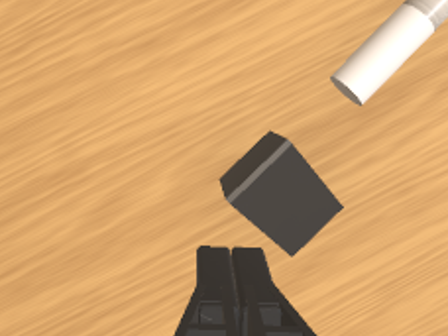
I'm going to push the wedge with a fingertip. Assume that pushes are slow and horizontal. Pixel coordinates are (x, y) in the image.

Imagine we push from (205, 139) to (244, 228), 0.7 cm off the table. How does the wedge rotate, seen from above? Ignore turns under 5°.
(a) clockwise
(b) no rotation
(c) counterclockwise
c
